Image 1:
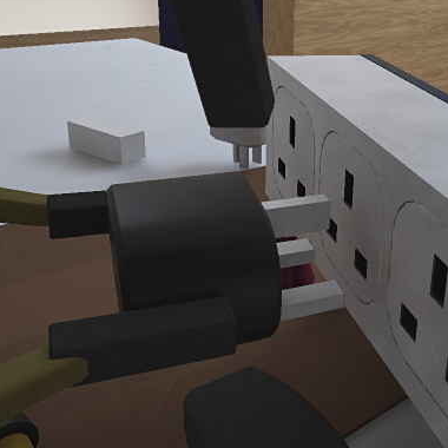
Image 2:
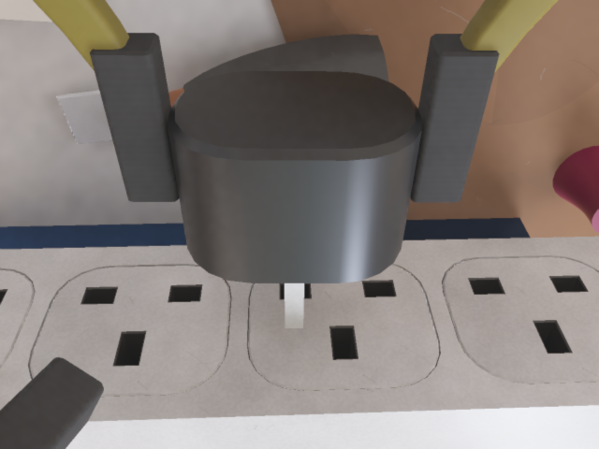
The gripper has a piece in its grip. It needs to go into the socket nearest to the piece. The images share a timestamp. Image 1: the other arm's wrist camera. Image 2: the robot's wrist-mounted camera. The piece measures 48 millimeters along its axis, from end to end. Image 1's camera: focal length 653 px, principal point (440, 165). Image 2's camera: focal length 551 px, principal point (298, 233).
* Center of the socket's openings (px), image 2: (340, 317)
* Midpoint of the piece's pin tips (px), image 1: (327, 238)
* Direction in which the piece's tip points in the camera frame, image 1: [0.87, -0.10, 0.48]

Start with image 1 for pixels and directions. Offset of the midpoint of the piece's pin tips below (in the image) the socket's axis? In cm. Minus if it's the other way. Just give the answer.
0.54

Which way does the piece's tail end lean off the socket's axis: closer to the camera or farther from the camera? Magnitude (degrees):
Farther, 1 deg

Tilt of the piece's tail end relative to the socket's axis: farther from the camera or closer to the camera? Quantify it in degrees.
Farther, 1 deg
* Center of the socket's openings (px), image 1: (347, 214)
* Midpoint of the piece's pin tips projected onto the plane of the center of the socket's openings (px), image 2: (294, 319)
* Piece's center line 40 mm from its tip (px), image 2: (295, 144)
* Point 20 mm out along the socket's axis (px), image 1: (274, 224)
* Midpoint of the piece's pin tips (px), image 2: (294, 291)

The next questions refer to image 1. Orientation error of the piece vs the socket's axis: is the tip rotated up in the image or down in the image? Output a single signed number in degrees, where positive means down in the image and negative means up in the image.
-1
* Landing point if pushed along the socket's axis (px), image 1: (363, 232)
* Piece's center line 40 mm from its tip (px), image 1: (156, 266)

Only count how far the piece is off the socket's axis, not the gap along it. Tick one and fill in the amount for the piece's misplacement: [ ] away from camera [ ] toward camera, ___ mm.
Toward camera, 10.2 mm

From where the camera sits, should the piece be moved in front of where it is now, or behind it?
behind
